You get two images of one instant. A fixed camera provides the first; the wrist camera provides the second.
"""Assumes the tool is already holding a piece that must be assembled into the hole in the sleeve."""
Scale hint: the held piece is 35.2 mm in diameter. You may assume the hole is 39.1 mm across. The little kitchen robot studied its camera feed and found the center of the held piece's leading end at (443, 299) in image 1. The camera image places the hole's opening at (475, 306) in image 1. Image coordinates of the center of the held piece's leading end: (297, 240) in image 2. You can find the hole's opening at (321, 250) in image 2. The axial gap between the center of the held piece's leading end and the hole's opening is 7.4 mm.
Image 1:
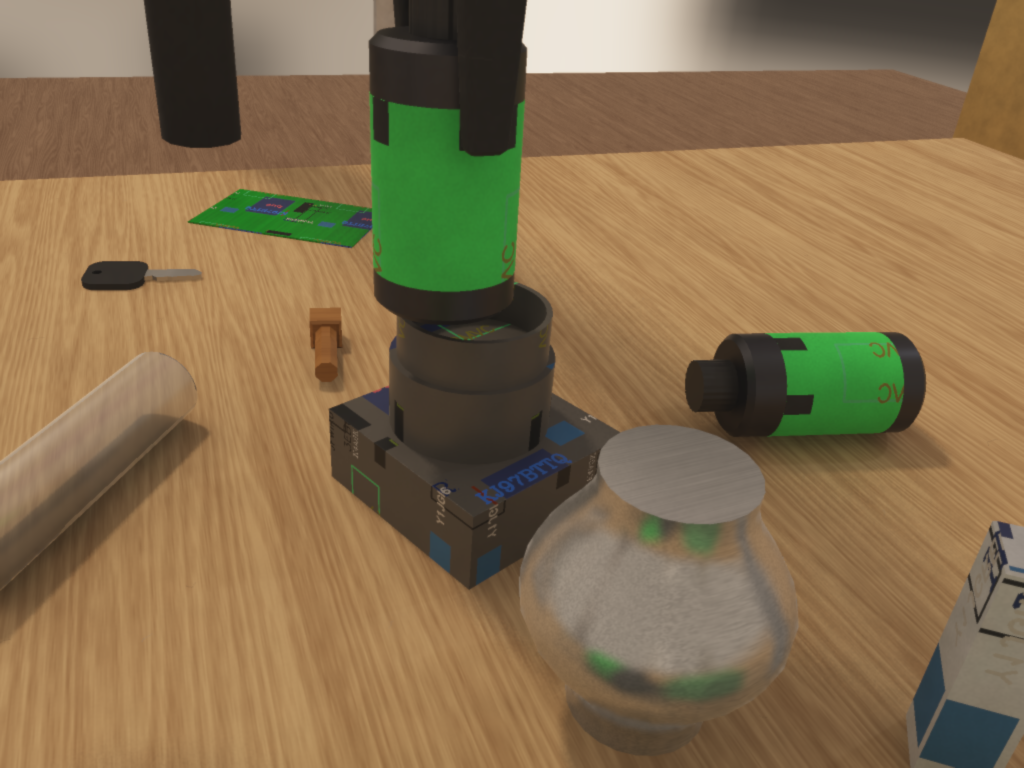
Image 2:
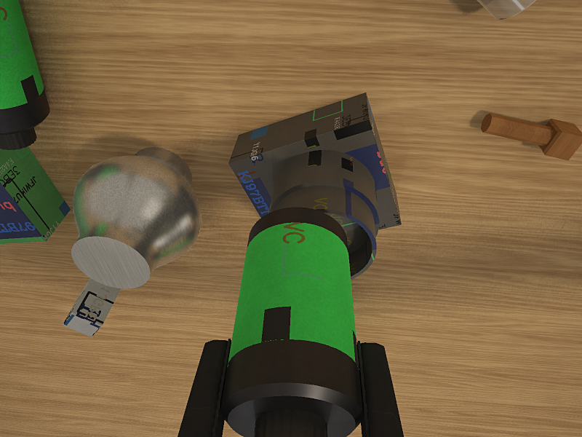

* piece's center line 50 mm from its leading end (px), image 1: (447, 96)
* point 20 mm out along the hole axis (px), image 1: (478, 237)
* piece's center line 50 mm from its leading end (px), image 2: (293, 373)
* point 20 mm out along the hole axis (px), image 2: (319, 290)
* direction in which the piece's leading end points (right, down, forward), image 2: [0.04, -0.67, 0.74]
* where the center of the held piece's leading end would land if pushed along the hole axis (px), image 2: (299, 226)
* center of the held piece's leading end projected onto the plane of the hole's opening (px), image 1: (443, 326)
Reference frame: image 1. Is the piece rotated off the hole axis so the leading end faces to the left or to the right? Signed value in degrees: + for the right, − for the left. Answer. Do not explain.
+1
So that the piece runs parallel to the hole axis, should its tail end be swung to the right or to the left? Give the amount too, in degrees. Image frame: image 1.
right, 1°
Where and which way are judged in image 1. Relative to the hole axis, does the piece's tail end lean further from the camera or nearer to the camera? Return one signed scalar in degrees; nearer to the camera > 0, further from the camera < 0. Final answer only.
-3
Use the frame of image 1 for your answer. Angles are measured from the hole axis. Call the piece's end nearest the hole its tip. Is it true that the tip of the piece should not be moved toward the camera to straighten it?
Yes
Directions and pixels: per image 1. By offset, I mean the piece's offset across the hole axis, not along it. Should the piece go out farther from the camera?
Yes
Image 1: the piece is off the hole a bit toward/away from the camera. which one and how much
toward, 12 mm
